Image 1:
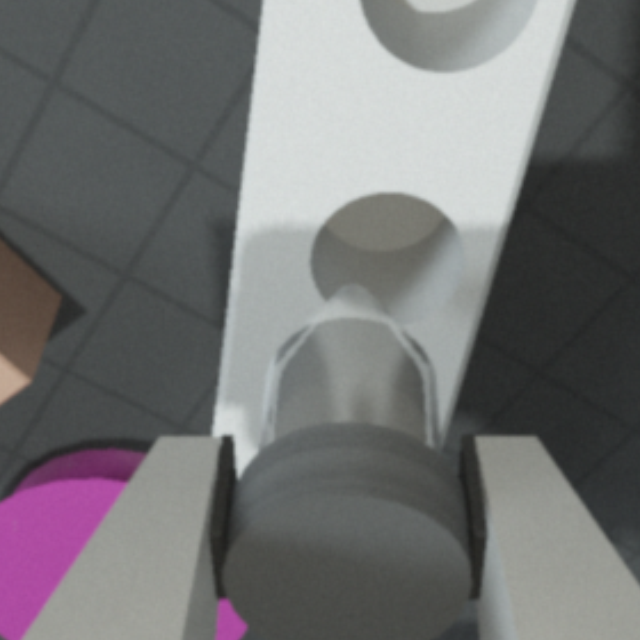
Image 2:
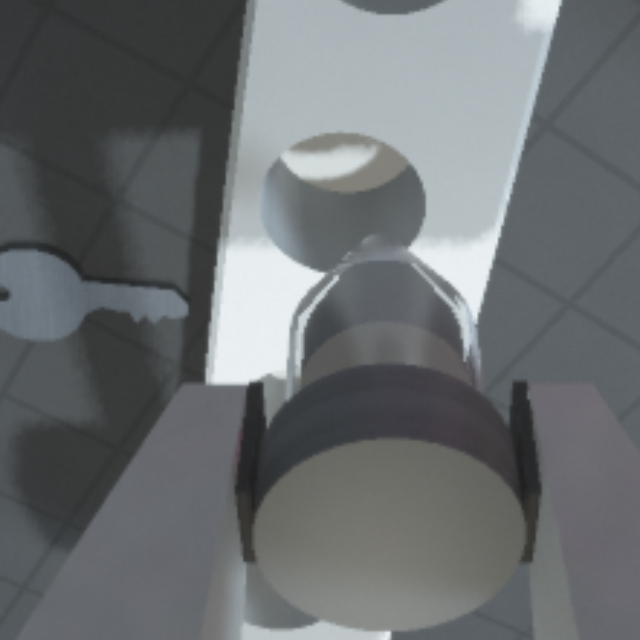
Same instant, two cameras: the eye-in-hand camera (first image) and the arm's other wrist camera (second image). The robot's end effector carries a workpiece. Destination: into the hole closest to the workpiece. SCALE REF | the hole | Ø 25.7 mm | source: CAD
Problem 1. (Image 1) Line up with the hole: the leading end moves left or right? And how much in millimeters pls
Right, 5.7 mm

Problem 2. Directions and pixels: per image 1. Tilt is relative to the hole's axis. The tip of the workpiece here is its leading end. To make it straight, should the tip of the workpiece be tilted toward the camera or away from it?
The tip should be tilted 1.5° away from the camera.

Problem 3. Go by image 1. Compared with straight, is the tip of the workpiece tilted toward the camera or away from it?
The tip is tilted 1.5° toward the camera.

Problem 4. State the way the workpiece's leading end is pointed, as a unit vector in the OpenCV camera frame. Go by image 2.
[-0.02, -0.64, 0.77]

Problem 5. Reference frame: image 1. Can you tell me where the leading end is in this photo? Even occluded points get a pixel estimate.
[353, 301]

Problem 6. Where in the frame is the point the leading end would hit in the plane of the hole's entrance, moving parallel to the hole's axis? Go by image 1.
[352, 261]

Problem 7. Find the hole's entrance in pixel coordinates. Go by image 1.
[387, 262]

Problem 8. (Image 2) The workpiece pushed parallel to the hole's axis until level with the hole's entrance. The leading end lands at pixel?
[379, 207]

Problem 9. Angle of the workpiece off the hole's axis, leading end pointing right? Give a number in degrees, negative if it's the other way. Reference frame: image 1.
1.2

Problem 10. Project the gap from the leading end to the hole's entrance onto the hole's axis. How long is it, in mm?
12.3 mm

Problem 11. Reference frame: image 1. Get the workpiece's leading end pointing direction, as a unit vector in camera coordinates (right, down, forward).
[0.02, -0.68, 0.73]

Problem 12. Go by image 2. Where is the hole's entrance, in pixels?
[342, 206]

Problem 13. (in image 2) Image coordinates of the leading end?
[379, 251]

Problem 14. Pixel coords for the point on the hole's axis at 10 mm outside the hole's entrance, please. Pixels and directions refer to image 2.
[340, 241]

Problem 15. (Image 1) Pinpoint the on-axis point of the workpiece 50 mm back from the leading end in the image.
[348, 528]

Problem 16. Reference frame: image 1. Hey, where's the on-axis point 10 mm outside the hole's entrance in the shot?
[389, 295]
